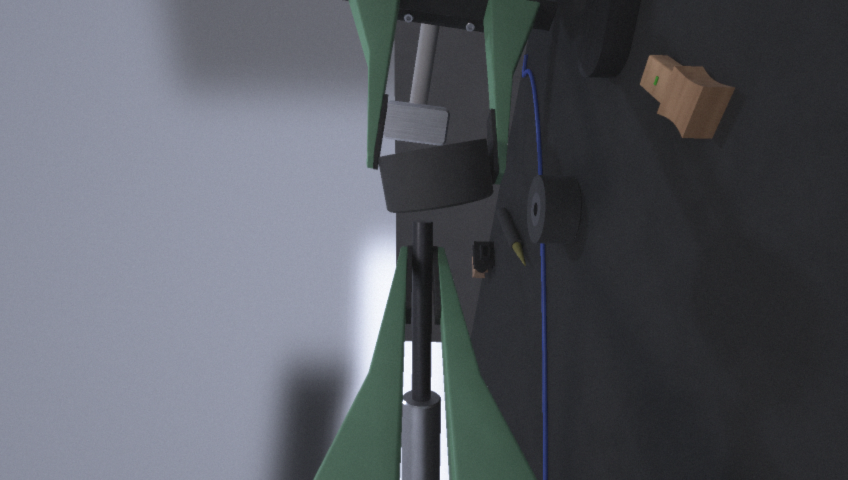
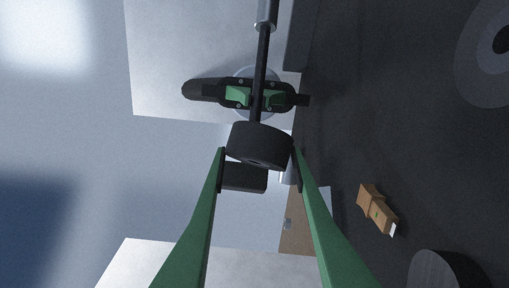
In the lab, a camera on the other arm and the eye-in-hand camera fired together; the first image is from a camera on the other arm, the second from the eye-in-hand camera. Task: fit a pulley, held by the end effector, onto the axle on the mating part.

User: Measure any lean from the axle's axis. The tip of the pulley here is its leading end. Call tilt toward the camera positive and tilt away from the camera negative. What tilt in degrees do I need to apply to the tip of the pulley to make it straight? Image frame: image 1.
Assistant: +2°

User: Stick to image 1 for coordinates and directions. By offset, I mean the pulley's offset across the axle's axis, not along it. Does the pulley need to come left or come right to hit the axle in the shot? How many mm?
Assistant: Left, 6 mm

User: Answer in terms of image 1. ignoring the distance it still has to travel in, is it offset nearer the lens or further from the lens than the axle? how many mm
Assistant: further from the lens, 4 mm

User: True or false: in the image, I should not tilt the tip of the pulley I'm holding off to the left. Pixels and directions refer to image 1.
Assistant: False

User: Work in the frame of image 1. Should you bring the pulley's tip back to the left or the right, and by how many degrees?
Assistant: The left, 10°
